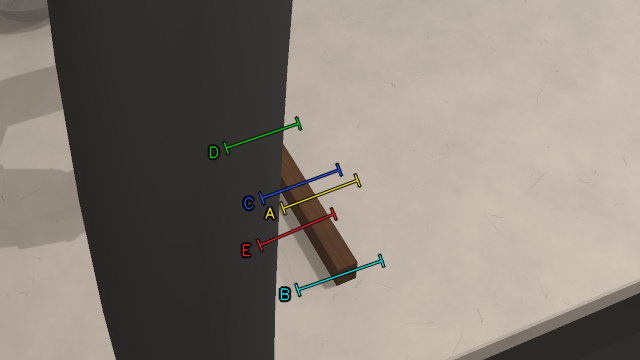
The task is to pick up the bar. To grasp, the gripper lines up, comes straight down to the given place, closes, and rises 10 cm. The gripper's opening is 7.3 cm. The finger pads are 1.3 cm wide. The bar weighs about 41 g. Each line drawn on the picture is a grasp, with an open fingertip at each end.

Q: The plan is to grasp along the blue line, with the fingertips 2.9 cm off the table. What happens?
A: The fingers miss it, and close on air.
